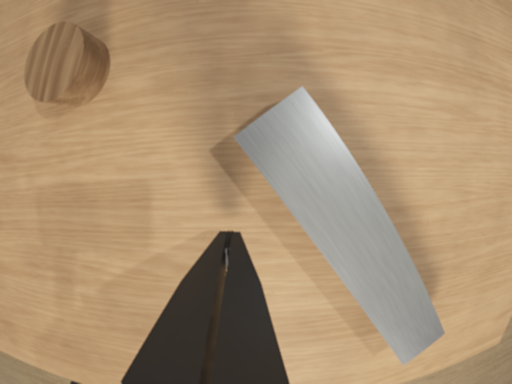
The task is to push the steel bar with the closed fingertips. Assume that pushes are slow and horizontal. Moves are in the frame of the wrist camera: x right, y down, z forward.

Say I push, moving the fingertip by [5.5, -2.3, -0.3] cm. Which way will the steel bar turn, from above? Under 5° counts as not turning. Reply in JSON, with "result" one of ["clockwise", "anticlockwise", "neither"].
{"result": "clockwise"}

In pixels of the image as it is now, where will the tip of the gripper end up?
[329, 197]
